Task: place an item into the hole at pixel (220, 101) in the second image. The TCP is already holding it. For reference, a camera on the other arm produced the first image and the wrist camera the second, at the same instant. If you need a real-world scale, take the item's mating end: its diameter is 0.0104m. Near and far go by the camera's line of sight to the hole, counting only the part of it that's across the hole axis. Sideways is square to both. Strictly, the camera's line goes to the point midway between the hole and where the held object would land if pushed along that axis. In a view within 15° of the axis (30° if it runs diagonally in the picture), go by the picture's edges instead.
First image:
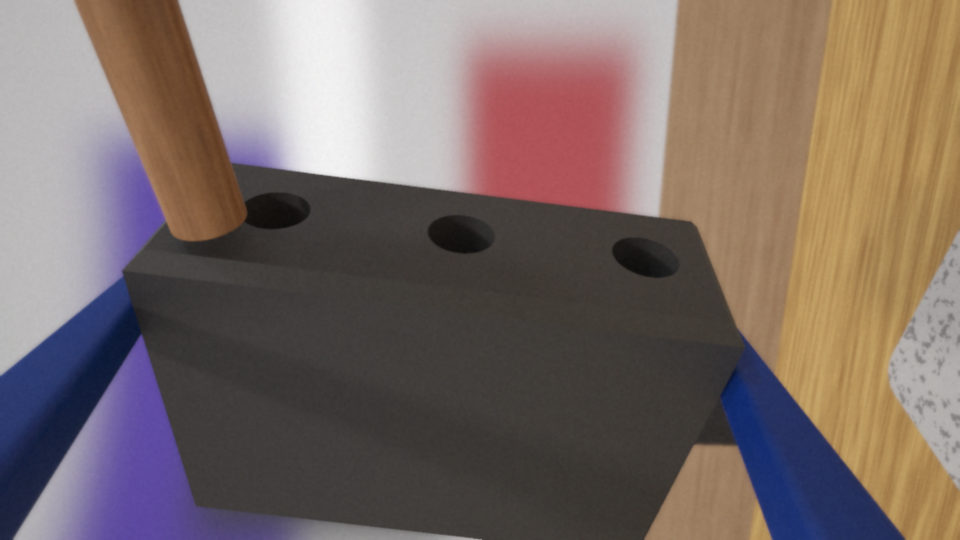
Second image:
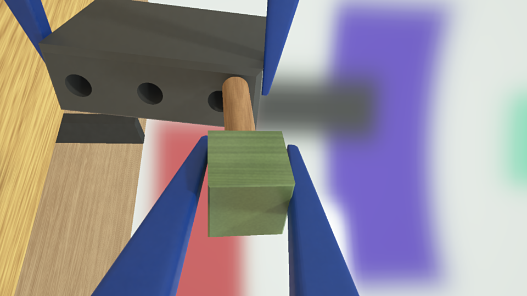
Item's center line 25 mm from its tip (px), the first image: (142, 38)
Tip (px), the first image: (209, 220)
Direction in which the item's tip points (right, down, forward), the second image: [-0.12, -0.66, 0.74]

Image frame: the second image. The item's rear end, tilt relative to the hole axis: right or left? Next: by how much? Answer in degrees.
Right, 9 degrees

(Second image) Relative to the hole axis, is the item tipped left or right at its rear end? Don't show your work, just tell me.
Right

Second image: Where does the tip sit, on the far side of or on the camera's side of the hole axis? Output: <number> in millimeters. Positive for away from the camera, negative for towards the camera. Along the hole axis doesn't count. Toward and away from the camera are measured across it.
-9.8
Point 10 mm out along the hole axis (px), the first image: (268, 152)
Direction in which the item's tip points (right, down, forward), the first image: [0.05, 0.79, 0.61]
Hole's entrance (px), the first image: (275, 210)
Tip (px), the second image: (235, 88)
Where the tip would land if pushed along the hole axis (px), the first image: (212, 237)
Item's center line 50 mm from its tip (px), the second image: (245, 180)
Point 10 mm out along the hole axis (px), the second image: (217, 115)
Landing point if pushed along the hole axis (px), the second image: (236, 84)
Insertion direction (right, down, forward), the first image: [-0.11, 0.78, 0.61]

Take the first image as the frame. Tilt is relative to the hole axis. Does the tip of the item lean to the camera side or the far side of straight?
It leans to the camera side, by 4°.

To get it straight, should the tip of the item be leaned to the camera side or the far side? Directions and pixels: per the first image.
Lean it 4° to the far side.
